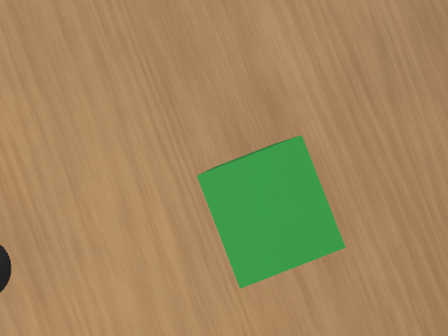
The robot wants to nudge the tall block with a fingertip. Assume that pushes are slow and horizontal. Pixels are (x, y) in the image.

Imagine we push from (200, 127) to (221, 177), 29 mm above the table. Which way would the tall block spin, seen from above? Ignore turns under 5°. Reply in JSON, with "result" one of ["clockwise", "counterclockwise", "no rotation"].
{"result": "counterclockwise"}

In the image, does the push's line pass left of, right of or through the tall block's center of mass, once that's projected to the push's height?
Left of it

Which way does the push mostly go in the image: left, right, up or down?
down
